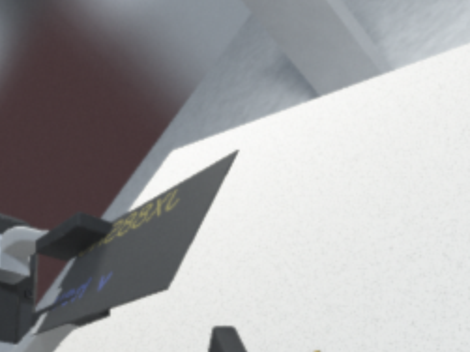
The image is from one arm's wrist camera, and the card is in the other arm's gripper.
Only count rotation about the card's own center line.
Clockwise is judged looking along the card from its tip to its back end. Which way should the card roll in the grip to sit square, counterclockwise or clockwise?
Counterclockwise
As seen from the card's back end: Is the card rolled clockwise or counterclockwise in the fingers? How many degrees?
Counterclockwise, 27°
